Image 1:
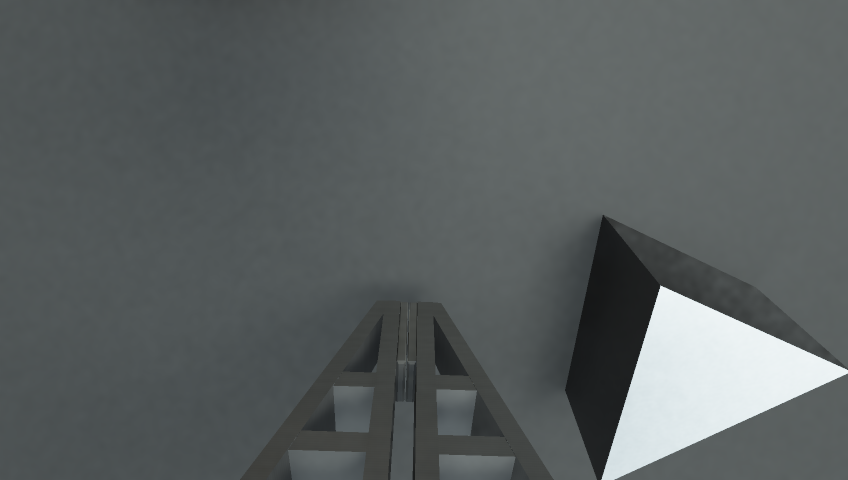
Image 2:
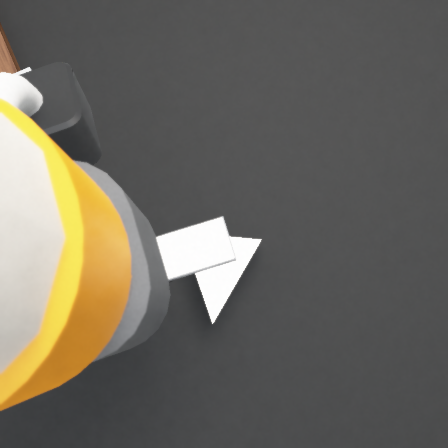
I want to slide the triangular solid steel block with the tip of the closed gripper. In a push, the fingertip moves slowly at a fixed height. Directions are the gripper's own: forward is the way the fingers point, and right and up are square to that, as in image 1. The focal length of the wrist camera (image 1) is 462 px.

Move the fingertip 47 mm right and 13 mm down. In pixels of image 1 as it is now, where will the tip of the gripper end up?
(630, 378)

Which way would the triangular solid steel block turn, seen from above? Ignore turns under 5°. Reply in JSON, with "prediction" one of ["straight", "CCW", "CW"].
{"prediction": "CCW"}

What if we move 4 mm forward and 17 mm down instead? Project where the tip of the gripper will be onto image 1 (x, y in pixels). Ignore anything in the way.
(407, 372)

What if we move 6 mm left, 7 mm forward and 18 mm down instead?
(380, 363)

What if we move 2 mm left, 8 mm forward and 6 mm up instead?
(401, 271)
